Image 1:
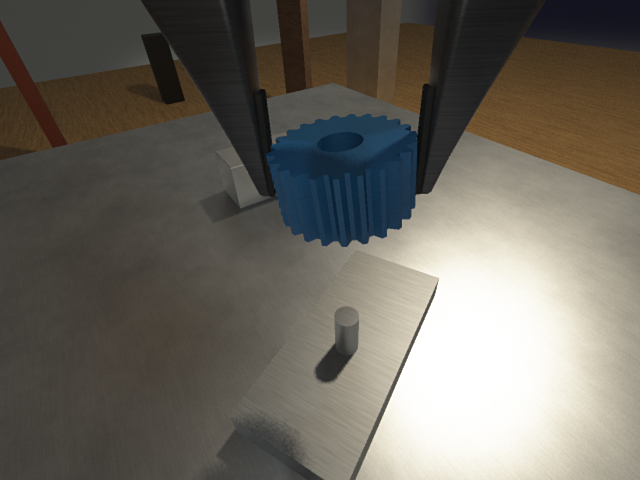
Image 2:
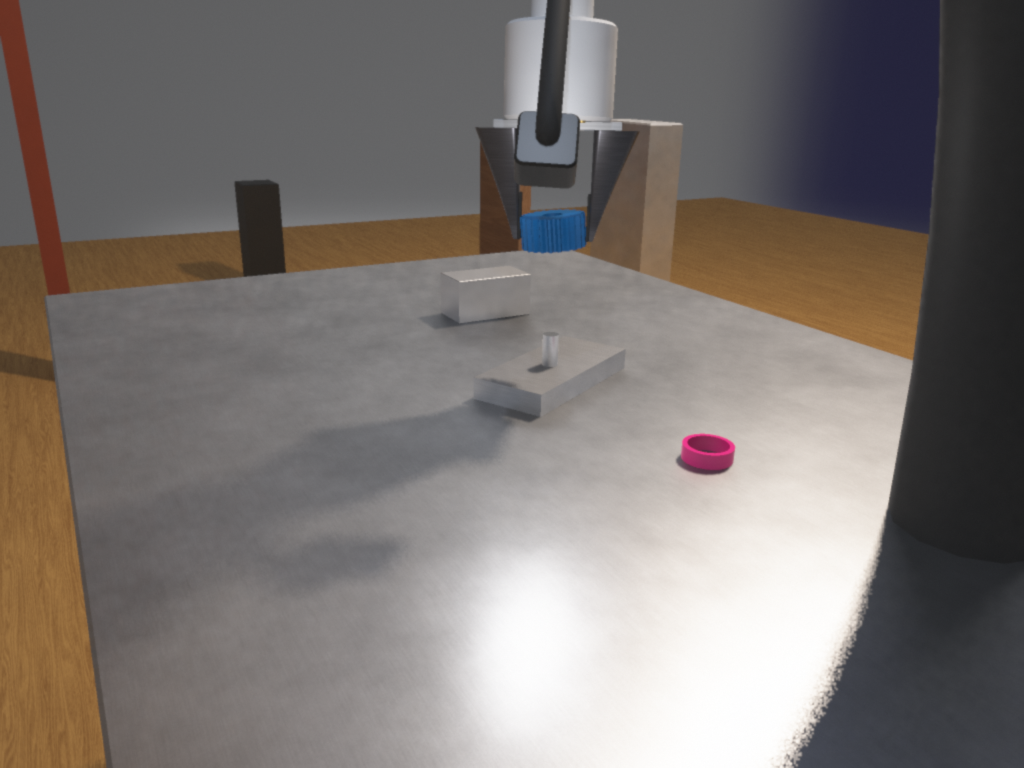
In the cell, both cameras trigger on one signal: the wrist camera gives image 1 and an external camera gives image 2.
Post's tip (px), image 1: [346, 316]
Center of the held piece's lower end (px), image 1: [347, 203]
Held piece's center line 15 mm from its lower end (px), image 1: [342, 164]
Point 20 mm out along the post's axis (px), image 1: [346, 287]
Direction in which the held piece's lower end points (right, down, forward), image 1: [0.13, 0.77, 0.63]
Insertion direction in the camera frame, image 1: [0.04, 0.77, 0.63]
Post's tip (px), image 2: [550, 334]
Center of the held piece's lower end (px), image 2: [554, 246]
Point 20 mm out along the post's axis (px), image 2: [551, 308]
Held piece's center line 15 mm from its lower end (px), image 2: [553, 225]
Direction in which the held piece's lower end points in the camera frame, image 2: [0.07, 0.94, 0.34]
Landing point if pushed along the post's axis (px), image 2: [551, 335]
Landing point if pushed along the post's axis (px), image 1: [347, 321]
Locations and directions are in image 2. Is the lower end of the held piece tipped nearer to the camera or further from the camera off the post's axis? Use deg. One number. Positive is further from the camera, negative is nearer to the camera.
0
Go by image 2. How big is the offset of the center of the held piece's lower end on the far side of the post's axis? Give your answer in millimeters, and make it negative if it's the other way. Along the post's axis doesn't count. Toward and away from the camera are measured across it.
-3.3
